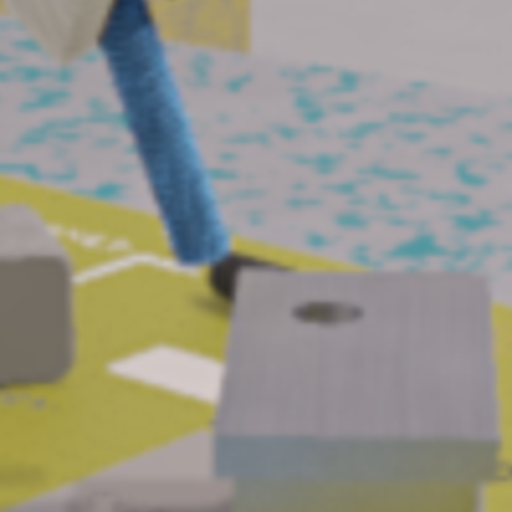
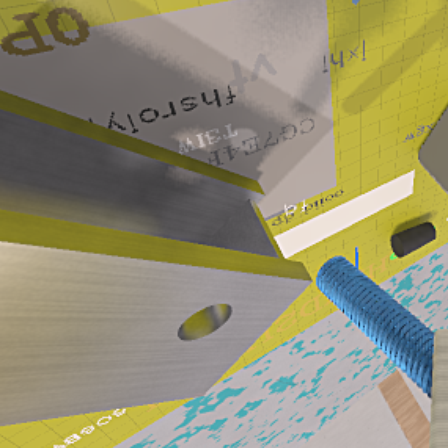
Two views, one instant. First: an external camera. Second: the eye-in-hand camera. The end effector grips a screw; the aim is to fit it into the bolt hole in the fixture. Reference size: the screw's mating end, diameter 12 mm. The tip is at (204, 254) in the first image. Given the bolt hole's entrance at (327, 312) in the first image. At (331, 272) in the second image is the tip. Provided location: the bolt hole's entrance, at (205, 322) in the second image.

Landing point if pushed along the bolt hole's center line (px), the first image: (204, 270)

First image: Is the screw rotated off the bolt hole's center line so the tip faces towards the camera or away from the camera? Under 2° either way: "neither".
Away
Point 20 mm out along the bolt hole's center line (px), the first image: (328, 210)
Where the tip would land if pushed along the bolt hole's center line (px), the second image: (327, 264)

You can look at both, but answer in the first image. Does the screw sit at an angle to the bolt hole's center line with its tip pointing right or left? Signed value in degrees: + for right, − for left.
17

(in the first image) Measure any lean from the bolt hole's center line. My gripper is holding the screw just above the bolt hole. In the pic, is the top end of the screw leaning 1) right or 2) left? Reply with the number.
2
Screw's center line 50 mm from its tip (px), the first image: (123, 22)
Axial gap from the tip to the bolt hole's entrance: 3.2 mm
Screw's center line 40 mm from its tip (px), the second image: (417, 350)
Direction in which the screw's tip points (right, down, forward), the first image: [0.30, 0.81, 0.50]

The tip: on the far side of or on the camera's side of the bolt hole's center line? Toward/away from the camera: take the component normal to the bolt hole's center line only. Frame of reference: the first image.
Far side

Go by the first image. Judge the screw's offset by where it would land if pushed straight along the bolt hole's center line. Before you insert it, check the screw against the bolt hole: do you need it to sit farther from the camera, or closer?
Closer
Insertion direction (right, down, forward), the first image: [0.00, 0.90, 0.43]

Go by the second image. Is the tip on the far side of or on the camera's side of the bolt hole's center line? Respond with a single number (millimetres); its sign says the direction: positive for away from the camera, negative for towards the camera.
7.6

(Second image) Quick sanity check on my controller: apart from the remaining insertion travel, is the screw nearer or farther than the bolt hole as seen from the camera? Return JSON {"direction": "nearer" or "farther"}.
{"direction": "farther"}
